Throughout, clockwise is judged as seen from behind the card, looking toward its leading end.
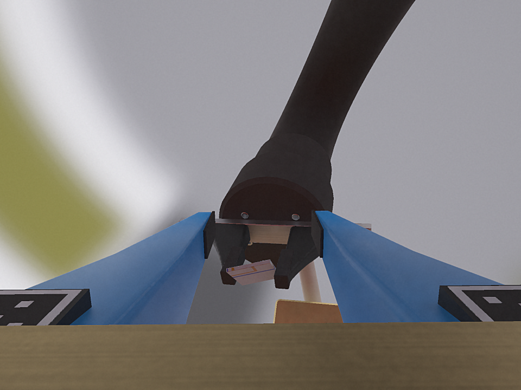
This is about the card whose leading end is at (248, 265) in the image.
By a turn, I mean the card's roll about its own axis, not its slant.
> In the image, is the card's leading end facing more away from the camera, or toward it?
Toward

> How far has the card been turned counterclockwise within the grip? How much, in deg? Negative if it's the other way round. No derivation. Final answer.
-15
